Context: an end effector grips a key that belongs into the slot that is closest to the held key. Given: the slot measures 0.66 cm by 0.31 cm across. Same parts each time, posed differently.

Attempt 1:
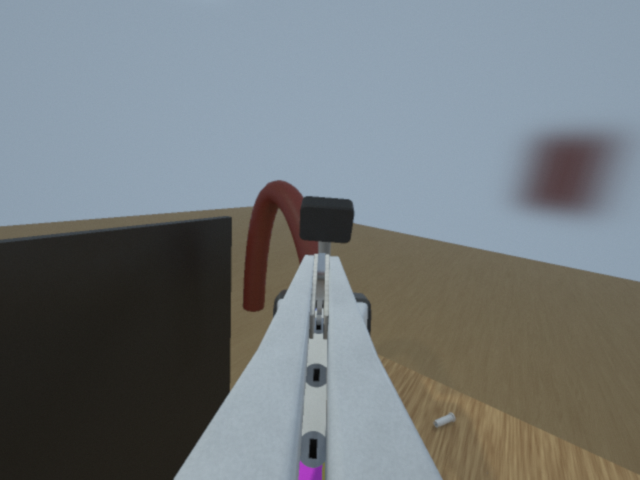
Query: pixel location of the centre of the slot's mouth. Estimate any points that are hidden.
(318, 325)

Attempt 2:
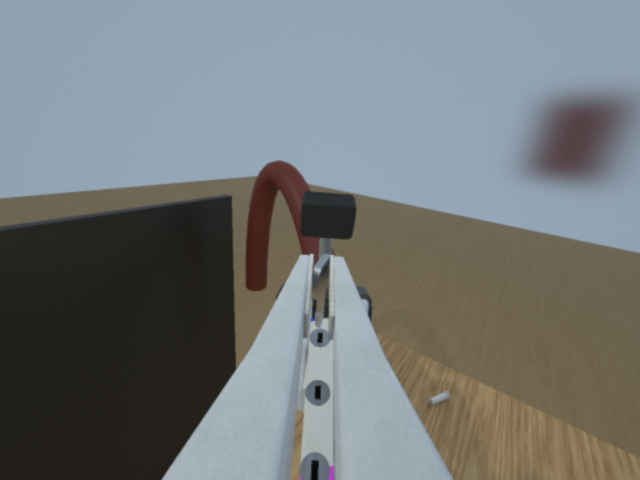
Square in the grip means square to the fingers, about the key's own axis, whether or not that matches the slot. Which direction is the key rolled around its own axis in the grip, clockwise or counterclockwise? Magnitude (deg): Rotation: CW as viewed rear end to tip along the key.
20.5° clockwise
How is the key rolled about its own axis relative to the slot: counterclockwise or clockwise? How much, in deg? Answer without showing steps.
20.6° clockwise
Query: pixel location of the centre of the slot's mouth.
(320, 337)
